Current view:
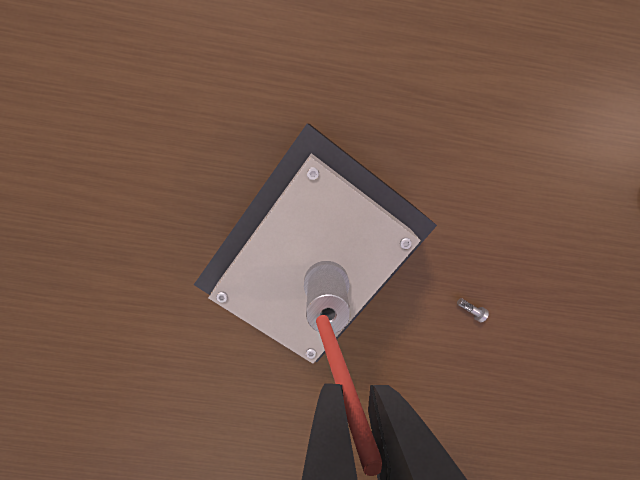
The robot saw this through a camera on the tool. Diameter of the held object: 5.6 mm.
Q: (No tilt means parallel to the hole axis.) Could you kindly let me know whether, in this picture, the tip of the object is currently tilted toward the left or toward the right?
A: The tip is tilted toward the left.
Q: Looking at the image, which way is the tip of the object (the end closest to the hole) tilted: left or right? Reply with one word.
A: left
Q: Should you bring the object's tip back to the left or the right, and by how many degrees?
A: The right, 11°
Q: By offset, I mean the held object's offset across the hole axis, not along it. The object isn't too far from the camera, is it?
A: Yes, it is.
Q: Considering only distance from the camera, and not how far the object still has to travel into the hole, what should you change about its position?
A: Move it closer to the camera
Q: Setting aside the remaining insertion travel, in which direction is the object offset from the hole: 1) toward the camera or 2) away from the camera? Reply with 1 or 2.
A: 2
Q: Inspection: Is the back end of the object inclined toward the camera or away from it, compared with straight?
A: The back end is inclined 5° away from the camera.
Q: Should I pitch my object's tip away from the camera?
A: Yes.
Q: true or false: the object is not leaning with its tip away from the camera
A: true
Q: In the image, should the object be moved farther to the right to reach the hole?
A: Yes
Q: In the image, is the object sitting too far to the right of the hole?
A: No
